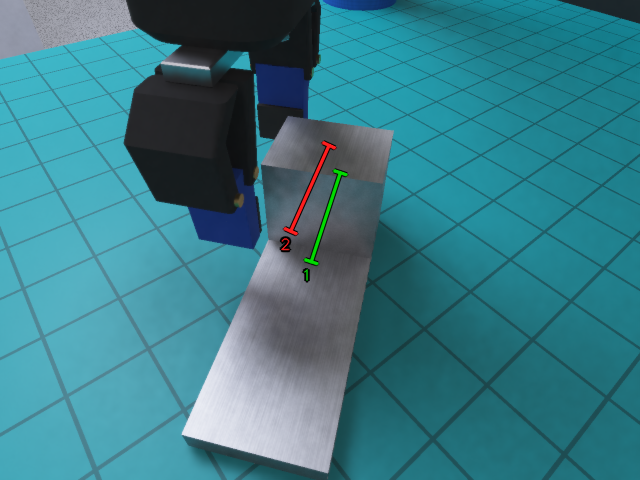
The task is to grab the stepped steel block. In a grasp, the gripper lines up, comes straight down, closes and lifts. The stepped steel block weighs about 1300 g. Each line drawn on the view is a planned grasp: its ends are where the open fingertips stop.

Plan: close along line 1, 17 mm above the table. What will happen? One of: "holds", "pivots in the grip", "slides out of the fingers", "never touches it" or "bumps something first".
holds
